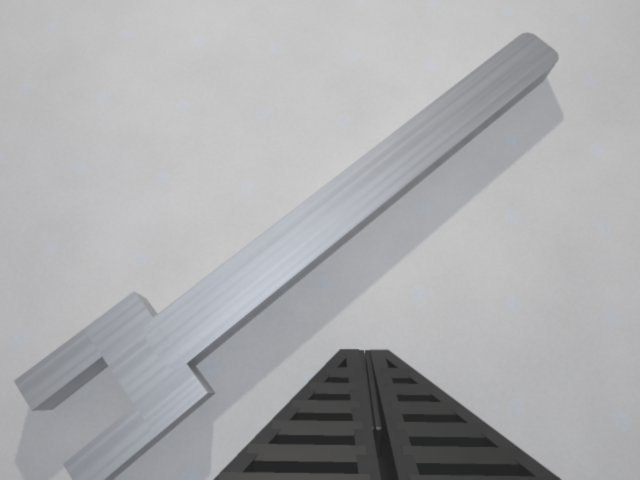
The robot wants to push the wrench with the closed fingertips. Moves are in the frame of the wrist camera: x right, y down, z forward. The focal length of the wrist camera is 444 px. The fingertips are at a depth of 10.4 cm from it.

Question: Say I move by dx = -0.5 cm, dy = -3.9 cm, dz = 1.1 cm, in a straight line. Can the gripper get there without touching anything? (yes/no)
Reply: no

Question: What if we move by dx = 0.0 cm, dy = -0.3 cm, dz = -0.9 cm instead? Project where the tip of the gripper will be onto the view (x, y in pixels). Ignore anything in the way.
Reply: (367, 361)
